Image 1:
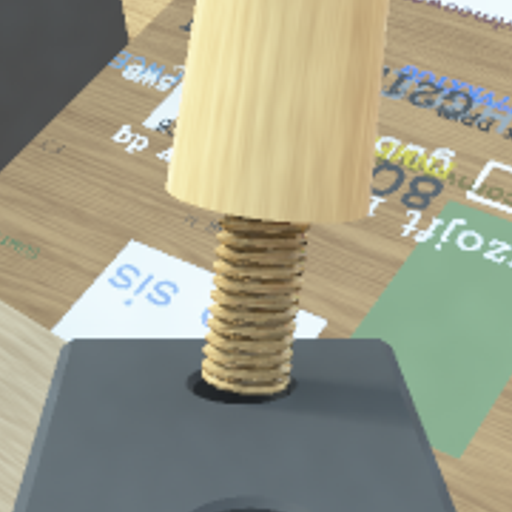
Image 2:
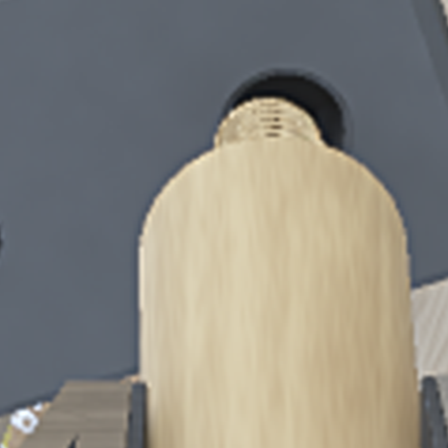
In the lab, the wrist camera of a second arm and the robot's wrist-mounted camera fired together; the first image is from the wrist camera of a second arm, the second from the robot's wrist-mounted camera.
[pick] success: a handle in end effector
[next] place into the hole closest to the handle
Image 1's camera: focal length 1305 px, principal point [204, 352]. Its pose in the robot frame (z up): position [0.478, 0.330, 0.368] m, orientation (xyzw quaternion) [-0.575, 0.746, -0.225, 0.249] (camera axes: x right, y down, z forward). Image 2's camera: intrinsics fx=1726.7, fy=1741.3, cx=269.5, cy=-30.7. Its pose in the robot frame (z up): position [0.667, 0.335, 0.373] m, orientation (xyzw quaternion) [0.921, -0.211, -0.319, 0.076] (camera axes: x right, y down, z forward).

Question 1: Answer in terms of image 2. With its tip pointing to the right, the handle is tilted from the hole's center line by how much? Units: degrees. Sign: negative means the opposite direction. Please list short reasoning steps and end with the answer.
Tip at [267, 146]
30 mm back along its center line: [276, 325]
If it were straight, that would be at [249, 291]
The difference has a component of 30.9 px to the right
At about 13.5 px/mm, that's 30.9 / 13.5 = 2.3 mm
Its tail end leans asin(2.3 / 30) = 4° that way, so its tip points to the left
Answer: -4
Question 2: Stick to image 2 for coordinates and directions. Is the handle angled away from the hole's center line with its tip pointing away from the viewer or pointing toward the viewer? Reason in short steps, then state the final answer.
Tip at [267, 146]
30 mm back along its center line: [276, 325]
If it were straight, that would be at [249, 291]
The difference has a component of 31.7 px away from the viewer
At about 12.46 px/mm, that's 31.7 / 12.46 = 2.5 mm
Its tail end leans asin(2.5 / 30) = 5° that way, so its tip points toward the viewer
Answer: Toward
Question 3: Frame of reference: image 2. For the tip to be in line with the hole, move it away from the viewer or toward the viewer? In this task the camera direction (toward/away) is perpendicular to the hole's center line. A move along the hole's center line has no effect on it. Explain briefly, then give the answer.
Image 2: tip at [267, 146], hole at [286, 133]
Image 1: tip at [244, 379], hole at [241, 383]
Let g be the gap along the axis, d the offset away from image 2's camera, and s the offset to the right in image 2
s ≈ -1.6 mm
In image 2 it looks 1.4 mm out along the axis: 0.35 g + 0.94 d + 0.01 s = 1.4
In image 1 it looks 0.4 mm out along the axis: 0.93 g - 0.15 d + 0.34 s = 0.4
Solving: g = 1.2 mm, d = 1.1 mm
Answer: Toward
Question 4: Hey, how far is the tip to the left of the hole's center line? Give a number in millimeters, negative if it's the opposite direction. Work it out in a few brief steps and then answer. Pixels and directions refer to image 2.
Tip at [267, 146], hole at [286, 133]
Gap along the axis ≈ 1.1 mm
Pushed straight in, it lands at [268, 142]
Its miss has a component of 17.0 px to the left
Scale that way ≈ 10.97 px/mm
Offset = 17.0 / 10.97 = 1.5 mm
Answer: 1.5
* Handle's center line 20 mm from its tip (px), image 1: [267, 200]
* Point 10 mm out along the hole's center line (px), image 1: [242, 297]
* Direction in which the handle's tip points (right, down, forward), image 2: [-0.02, -0.34, 0.94]
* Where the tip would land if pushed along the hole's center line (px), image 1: [244, 389]
